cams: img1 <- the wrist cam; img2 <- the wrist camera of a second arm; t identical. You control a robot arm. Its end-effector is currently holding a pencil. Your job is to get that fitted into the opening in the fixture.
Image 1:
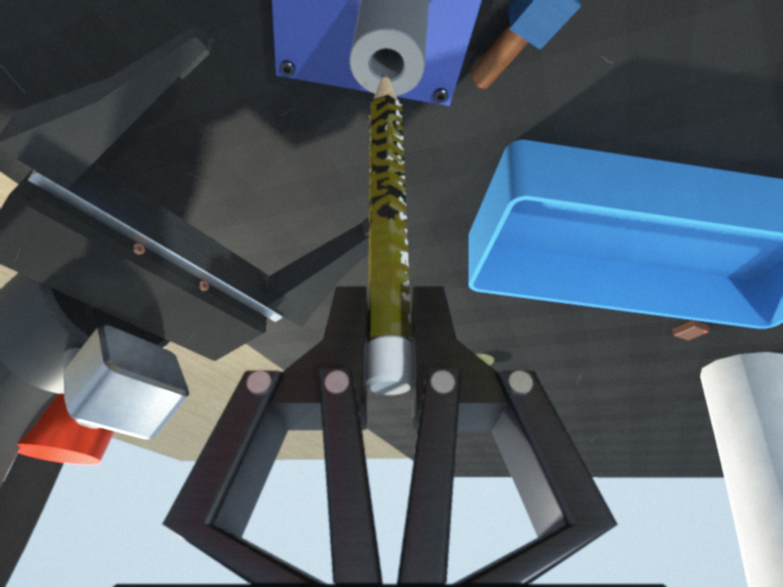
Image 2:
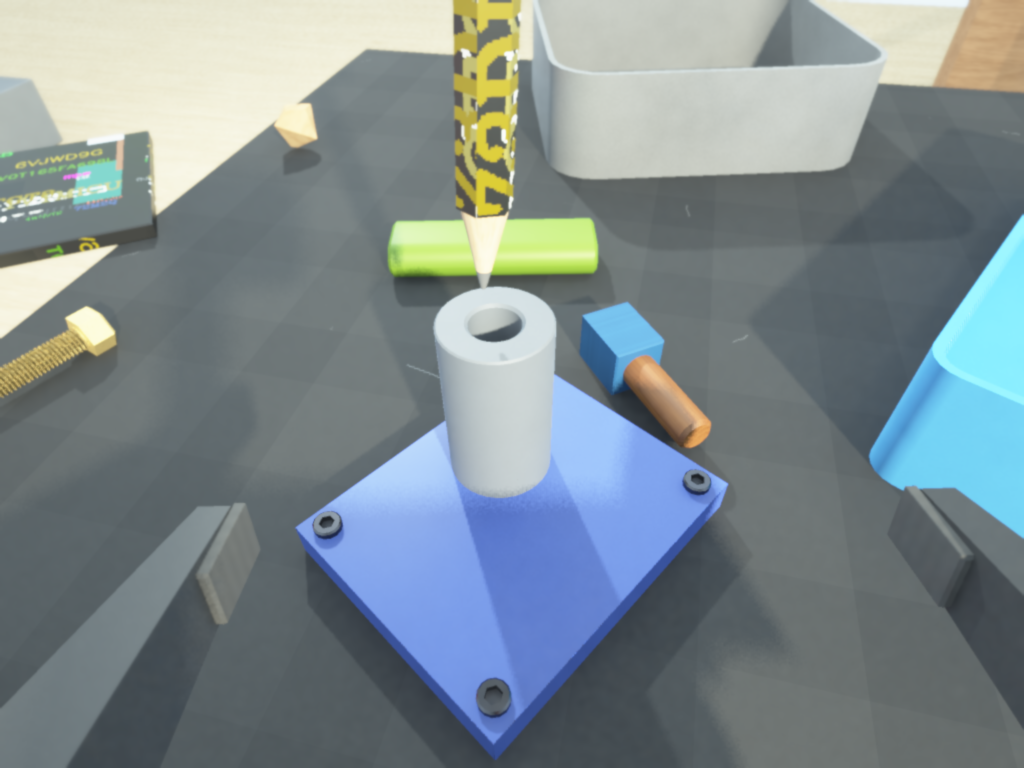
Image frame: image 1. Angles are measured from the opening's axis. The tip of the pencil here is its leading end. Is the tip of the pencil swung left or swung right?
It's swung left.
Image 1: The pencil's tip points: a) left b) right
a
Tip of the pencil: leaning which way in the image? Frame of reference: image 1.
Left
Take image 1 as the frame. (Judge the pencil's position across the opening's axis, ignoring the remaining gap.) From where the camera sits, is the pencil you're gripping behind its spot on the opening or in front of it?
In front
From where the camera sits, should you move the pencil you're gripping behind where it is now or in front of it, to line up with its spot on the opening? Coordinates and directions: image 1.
Behind
